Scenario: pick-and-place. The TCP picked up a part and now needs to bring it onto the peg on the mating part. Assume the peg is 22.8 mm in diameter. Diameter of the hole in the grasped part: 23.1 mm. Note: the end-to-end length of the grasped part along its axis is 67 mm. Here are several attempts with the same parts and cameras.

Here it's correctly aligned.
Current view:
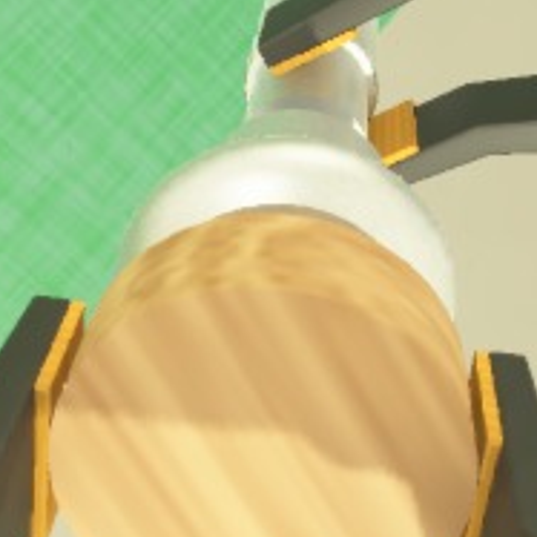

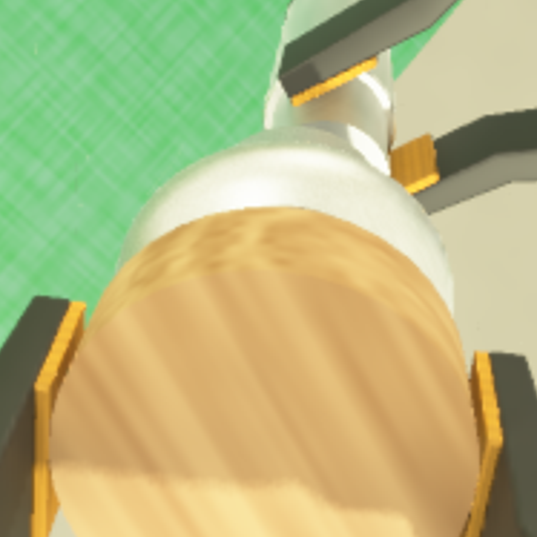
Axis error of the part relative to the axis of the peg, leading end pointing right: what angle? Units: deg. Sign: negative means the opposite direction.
0
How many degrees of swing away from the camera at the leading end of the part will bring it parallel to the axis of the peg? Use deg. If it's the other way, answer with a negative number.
0
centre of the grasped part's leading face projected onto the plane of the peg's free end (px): x=299, y=180
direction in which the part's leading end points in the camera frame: [0.02, -0.33, 0.94]

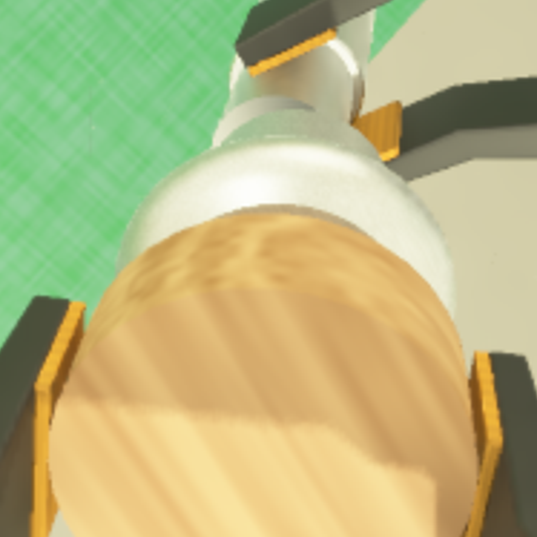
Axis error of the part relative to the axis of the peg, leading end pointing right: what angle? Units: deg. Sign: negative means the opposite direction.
-2
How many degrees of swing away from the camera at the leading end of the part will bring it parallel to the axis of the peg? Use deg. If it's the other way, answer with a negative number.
-1
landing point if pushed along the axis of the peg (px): x=304, y=162
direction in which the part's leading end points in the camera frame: [0.03, -0.39, 0.92]

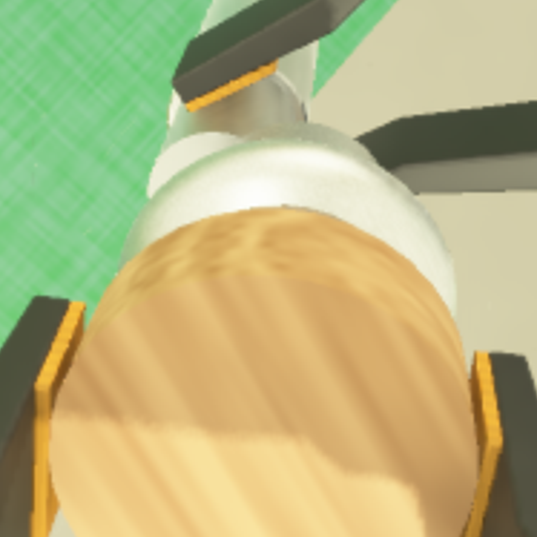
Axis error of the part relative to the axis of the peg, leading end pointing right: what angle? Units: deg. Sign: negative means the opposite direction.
1
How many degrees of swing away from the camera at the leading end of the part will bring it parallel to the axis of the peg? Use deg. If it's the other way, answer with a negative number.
-2
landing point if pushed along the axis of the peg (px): x=299, y=200
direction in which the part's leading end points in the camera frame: [0.03, -0.34, 0.94]

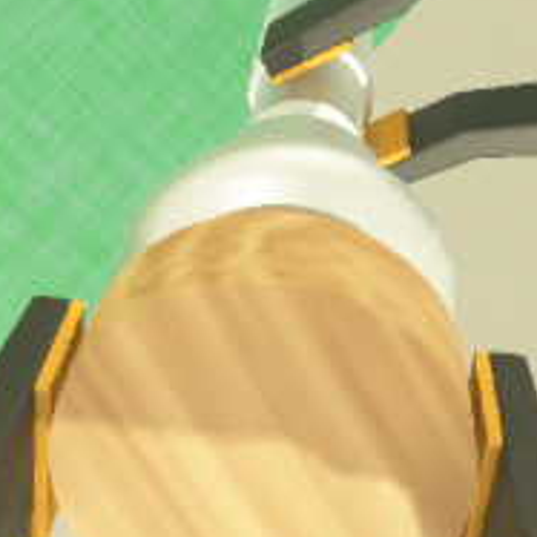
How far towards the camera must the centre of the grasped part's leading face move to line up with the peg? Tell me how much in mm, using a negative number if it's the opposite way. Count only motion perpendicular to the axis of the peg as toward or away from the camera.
-5.1
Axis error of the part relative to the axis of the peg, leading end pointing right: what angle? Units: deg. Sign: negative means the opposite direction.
0
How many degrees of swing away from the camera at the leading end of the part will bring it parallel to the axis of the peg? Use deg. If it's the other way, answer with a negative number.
0
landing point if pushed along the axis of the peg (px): x=305, y=132
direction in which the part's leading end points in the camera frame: [0.03, -0.37, 0.93]

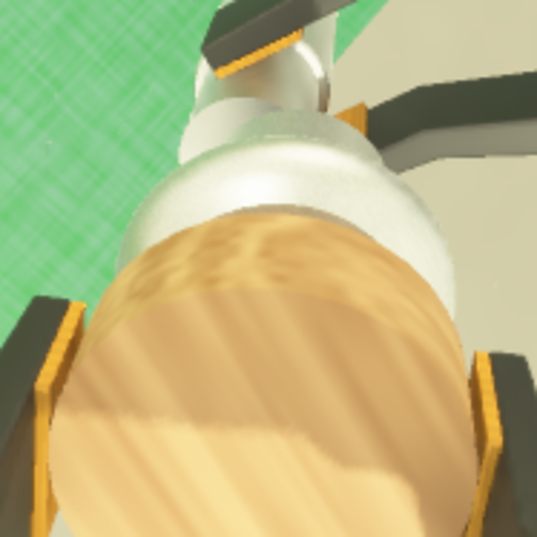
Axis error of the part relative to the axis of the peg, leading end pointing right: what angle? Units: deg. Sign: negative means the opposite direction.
0
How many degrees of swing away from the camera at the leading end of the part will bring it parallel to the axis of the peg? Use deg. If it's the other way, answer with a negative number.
0
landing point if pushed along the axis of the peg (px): x=301, y=164
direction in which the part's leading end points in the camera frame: [0.03, -0.39, 0.92]

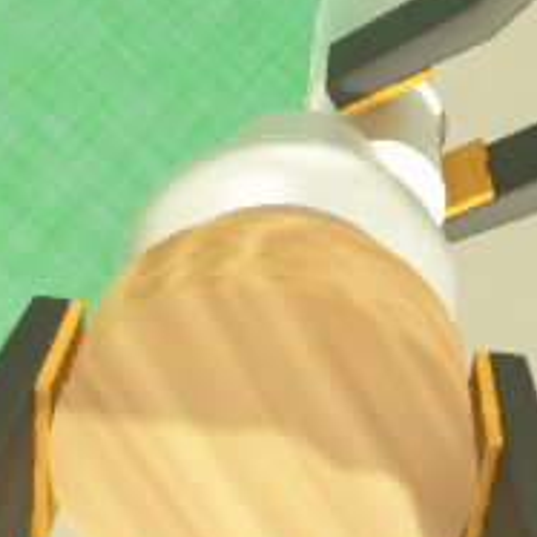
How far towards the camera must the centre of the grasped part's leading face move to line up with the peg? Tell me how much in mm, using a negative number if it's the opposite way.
-1.3
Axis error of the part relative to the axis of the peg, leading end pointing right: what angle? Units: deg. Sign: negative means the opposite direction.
0
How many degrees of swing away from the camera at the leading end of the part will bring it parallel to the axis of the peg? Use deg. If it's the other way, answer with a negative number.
0
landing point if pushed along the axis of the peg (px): x=297, y=191
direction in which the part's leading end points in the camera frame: [0.03, -0.39, 0.92]

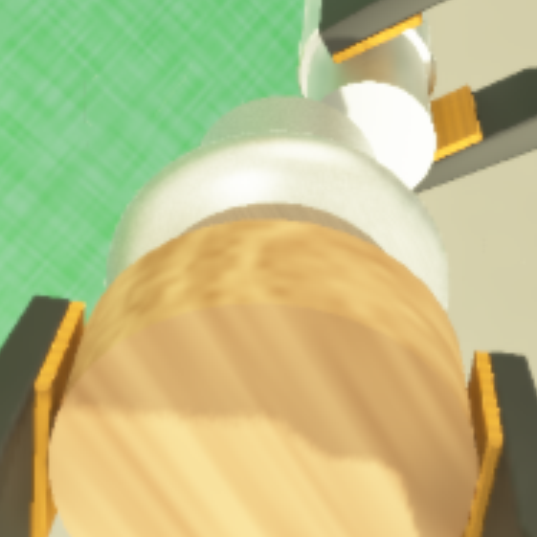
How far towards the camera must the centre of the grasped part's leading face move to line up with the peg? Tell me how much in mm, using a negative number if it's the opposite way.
1.4
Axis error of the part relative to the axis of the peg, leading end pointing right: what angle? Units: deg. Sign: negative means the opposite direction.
-1
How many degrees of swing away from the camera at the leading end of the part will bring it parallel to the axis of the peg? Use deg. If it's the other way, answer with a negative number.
2
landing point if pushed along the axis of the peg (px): x=289, y=147
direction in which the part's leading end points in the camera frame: [0.00, -0.44, 0.90]
